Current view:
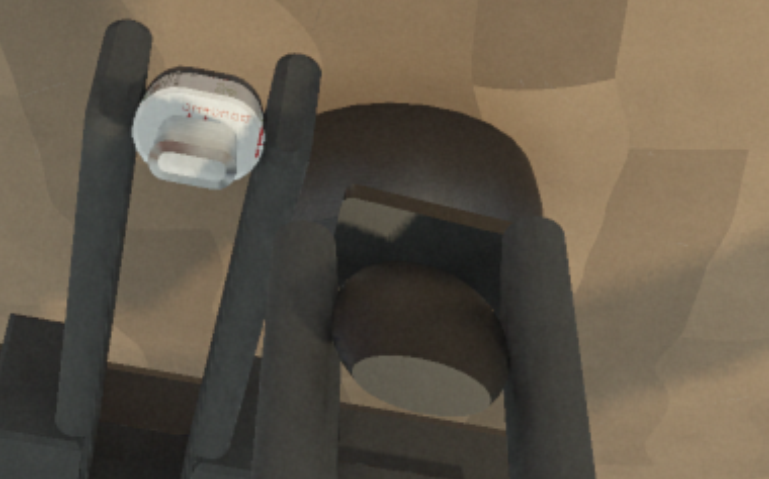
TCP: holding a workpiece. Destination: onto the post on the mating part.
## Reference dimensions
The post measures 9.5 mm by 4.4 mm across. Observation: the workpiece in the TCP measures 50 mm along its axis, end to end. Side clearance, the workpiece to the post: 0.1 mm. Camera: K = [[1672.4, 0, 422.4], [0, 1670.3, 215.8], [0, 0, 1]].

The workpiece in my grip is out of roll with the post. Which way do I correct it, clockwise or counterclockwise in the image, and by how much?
Counterclockwise, by 2°.
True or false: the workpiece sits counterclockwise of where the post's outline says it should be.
False.
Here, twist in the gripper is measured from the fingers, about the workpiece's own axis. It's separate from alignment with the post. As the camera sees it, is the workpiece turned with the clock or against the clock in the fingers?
with
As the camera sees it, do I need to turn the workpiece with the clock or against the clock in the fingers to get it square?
against
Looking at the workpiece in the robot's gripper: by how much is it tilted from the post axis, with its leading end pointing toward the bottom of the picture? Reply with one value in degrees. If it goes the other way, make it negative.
+1
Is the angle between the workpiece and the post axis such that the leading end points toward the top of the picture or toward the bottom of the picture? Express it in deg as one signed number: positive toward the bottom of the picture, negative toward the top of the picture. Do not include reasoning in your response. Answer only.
+1
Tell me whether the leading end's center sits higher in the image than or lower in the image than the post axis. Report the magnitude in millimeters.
lower, 11.2 mm
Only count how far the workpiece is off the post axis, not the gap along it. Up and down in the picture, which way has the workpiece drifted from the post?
Down
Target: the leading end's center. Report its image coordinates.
(419, 265)
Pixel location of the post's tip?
(192, 166)
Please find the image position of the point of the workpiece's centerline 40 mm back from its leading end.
(420, 356)
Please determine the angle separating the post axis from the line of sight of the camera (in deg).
9 degrees
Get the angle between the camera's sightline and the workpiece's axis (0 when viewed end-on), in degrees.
11 degrees
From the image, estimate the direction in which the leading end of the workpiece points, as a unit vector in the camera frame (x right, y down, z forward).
[-0.01, -0.16, 0.99]
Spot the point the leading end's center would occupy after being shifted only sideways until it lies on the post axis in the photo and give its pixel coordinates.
(191, 168)
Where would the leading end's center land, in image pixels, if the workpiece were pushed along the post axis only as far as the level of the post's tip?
(418, 263)
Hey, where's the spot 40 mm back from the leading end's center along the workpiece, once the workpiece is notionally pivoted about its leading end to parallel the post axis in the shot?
(466, 365)
